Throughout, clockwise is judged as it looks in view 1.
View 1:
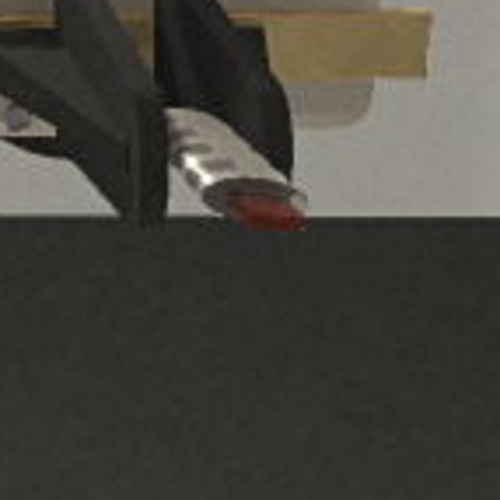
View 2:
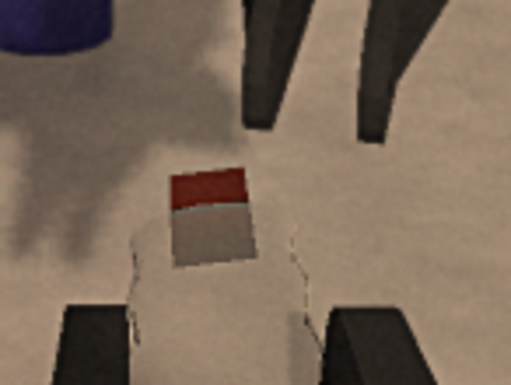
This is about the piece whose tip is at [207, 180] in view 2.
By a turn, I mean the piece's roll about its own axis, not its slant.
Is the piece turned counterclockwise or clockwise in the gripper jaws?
Clockwise

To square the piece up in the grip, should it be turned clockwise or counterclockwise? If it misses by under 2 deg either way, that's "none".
Counterclockwise

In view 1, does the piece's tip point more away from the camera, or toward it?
Toward
